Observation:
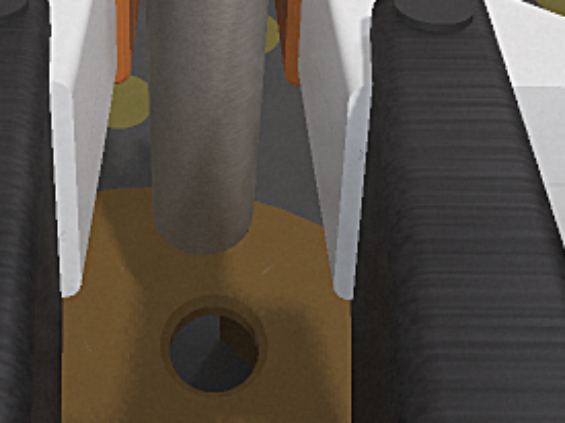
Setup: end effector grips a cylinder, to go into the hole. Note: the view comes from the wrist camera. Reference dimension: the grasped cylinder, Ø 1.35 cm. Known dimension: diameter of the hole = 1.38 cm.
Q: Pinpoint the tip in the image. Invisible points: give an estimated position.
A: x=203, y=219
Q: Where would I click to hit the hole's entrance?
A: x=214, y=343
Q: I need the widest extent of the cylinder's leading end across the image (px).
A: 69
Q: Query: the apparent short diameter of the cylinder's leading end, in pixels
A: 60
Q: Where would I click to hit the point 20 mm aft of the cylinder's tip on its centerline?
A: x=204, y=126
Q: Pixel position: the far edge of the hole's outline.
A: x=214, y=302
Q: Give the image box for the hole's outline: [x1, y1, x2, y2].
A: [169, 302, 258, 388]
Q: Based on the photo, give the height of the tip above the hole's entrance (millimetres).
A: 28.1
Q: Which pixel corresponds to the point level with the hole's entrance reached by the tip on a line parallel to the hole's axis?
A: x=201, y=323
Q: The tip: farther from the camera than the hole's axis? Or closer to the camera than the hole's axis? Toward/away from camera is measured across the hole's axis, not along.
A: Farther
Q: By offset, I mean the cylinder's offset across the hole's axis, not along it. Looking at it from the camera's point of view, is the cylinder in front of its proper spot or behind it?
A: behind
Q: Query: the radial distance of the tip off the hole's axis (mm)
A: 3.8
